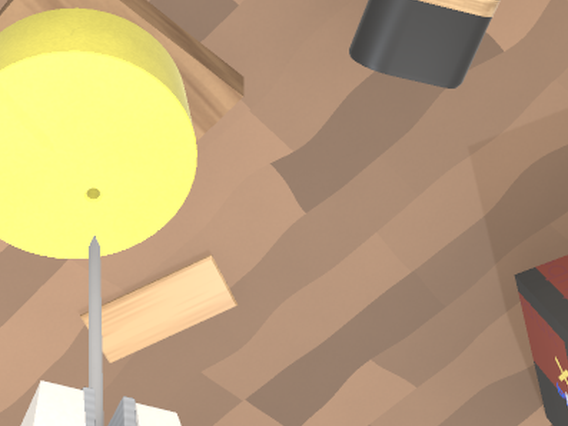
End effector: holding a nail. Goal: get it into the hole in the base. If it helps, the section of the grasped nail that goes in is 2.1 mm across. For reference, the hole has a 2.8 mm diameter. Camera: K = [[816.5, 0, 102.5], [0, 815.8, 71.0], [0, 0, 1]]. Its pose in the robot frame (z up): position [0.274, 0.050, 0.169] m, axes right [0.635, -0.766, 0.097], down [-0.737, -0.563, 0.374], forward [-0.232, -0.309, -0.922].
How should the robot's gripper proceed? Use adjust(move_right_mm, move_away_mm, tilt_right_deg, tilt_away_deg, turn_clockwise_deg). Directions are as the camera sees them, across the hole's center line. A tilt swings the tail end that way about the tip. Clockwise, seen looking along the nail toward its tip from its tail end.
adjust(-0.1, 0.0, 0, 0, 0)
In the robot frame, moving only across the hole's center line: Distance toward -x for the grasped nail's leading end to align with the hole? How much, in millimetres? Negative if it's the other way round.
0
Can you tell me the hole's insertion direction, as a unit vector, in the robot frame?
[0.12, 0.00, -0.99]
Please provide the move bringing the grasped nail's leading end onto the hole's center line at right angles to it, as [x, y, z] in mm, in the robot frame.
[0.0, 0.1, 0.0]
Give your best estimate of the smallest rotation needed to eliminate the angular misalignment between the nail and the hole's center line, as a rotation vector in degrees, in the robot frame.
[0, 0, 0]
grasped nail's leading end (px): x=94, y=235
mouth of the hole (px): x=93, y=195
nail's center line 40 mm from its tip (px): x=96, y=408
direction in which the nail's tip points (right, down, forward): [-0.02, -0.46, 0.89]
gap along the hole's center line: 13 mm
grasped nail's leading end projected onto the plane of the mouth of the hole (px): x=93, y=195
